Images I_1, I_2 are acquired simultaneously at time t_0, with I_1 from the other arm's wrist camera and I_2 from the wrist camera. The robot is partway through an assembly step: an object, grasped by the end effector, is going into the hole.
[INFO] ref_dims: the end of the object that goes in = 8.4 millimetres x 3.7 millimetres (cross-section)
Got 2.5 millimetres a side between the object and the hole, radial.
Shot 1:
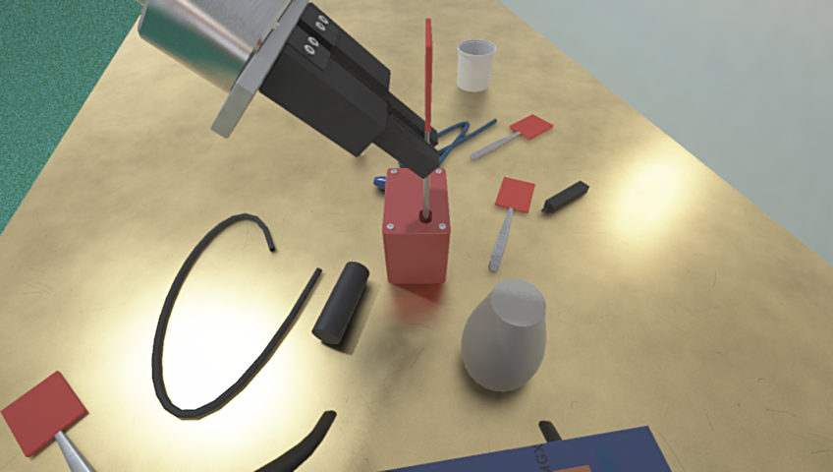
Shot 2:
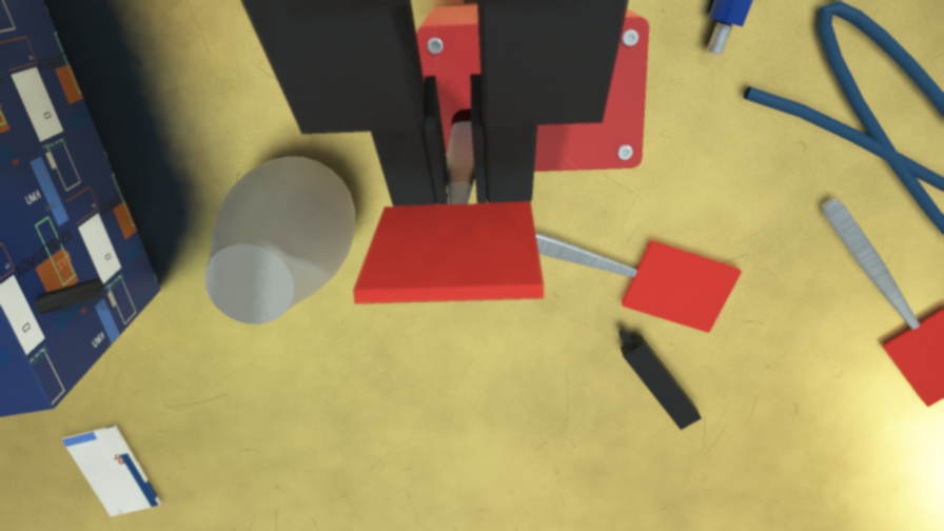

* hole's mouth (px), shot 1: [425, 216]
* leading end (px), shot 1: [425, 215]
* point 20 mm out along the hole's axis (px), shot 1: [426, 193]
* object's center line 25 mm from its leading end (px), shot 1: [426, 186]
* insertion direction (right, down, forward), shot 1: [0.01, 0.66, 0.75]
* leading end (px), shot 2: [466, 125]
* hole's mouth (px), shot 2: [473, 123]
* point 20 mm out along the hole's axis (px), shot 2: [472, 140]
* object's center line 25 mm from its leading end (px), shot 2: [464, 147]
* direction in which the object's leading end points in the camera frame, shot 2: [0.02, -0.41, 0.91]
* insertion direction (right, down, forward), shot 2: [0.02, -0.41, 0.91]
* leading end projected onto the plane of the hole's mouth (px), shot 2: [466, 123]
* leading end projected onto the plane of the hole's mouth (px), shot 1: [425, 218]
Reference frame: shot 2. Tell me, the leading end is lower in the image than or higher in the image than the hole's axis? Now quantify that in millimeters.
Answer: lower, 0.1 mm
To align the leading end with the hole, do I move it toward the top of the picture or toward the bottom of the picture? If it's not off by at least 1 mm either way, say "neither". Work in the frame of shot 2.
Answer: neither
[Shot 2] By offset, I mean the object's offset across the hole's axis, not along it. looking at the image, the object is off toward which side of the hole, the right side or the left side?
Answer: the left side
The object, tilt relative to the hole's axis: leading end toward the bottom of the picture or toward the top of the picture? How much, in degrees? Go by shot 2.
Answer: 0°
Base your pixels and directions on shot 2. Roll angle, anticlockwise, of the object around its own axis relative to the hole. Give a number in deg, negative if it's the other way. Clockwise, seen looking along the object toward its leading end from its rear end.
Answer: 0
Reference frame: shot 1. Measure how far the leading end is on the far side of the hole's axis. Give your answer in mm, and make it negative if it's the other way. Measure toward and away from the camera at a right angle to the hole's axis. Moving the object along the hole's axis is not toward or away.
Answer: -2.0
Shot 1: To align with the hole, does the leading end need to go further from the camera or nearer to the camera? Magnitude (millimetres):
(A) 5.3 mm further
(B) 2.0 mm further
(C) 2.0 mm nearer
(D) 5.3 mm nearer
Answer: B
